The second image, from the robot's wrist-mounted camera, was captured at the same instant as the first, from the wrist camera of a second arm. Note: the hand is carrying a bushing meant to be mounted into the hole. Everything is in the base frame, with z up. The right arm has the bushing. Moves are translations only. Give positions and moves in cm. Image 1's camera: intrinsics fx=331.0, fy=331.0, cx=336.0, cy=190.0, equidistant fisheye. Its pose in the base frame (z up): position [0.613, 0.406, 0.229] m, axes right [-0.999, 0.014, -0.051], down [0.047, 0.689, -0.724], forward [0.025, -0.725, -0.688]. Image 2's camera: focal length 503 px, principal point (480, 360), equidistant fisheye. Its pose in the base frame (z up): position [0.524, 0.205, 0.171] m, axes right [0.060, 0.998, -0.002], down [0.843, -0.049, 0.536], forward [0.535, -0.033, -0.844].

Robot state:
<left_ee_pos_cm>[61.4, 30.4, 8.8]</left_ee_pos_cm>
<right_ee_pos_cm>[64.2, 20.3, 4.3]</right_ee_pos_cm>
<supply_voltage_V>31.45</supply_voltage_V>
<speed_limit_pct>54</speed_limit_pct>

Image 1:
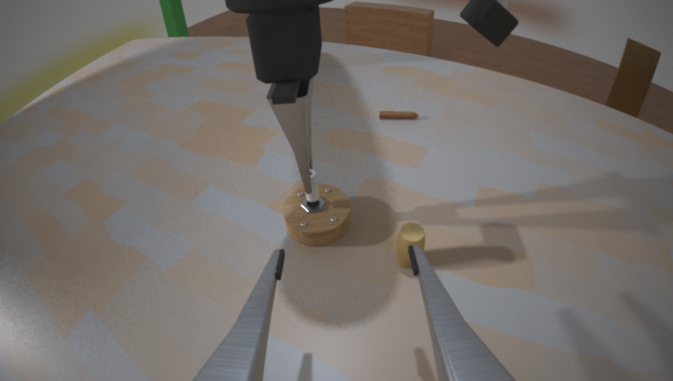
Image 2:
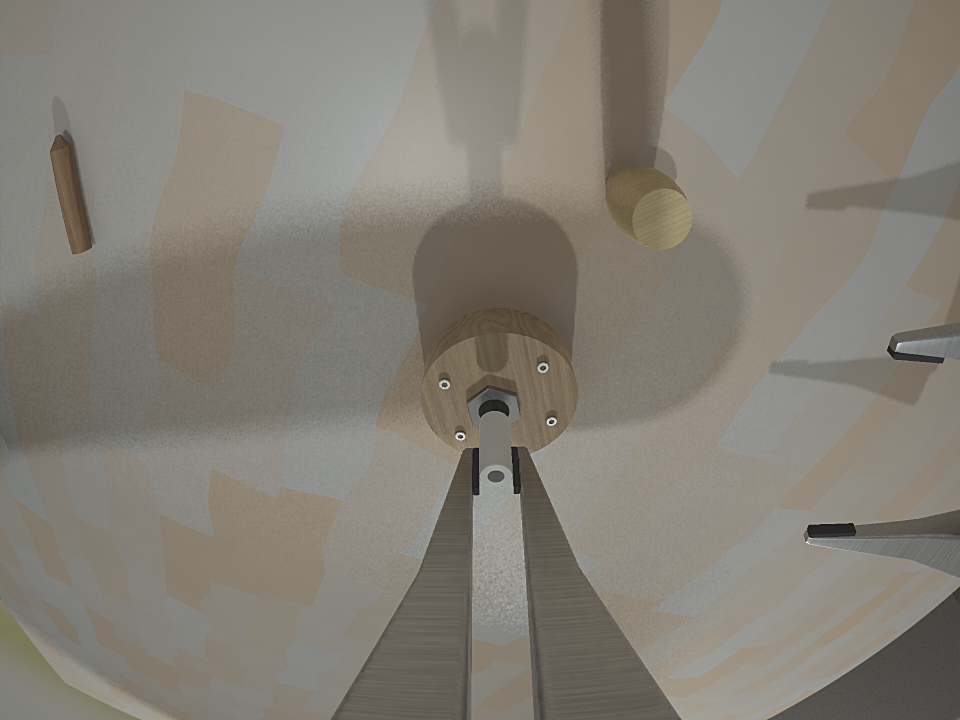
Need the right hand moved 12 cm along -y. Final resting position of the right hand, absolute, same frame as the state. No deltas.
[64.2, 8.3, 4.3]
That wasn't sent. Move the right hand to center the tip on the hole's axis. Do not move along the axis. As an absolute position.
[64.2, 20.3, 4.3]
